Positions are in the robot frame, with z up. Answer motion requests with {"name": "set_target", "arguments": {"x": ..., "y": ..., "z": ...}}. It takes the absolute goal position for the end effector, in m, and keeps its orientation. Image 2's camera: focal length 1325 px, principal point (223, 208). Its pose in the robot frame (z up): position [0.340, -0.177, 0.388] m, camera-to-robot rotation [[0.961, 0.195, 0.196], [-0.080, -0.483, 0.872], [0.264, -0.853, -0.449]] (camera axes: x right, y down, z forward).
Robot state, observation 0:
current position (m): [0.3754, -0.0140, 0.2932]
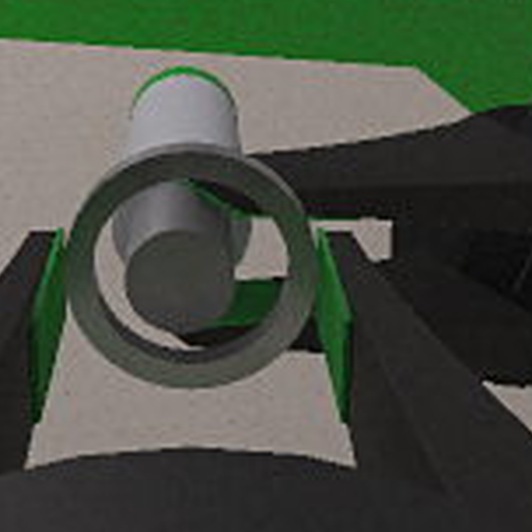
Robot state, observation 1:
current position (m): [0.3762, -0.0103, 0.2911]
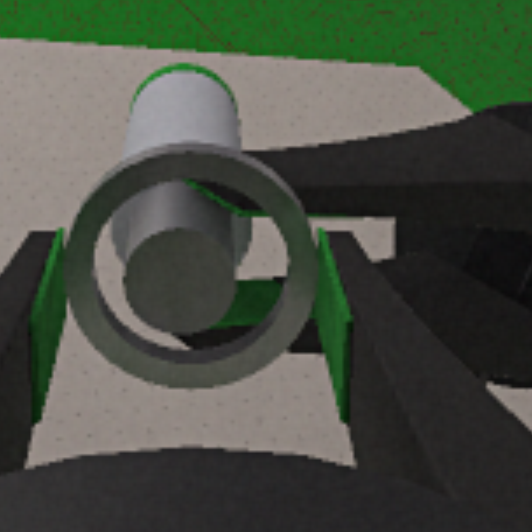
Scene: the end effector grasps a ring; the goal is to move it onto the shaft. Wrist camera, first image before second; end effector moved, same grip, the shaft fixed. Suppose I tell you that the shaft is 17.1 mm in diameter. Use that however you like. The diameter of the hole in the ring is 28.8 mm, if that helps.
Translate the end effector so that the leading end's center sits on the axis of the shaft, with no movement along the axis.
{"name": "set_target", "arguments": {"x": 0.3754, "y": -0.0109, "z": 0.2873}}
